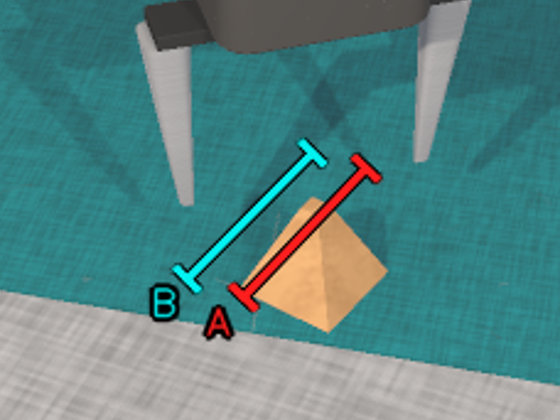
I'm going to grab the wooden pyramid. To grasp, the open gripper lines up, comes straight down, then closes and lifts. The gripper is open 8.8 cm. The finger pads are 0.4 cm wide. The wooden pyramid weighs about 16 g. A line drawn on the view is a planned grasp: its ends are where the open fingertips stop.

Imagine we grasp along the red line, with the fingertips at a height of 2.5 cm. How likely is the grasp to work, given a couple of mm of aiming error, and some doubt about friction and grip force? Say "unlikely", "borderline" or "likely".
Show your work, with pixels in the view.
Open fingertips: (243, 297) and (366, 168)
Way in: clear.
The fingers overlap it by 1.3 cm from their tips.
Width at the pads: 1.9 cm
Once gripped, the pads press on it about 25° from head-on.
Weight: about 16 g
Center of mass: (314, 258), 0.3 cm horizontally from the middle of where it's gripped
The pads can hold that.
Answer: likely
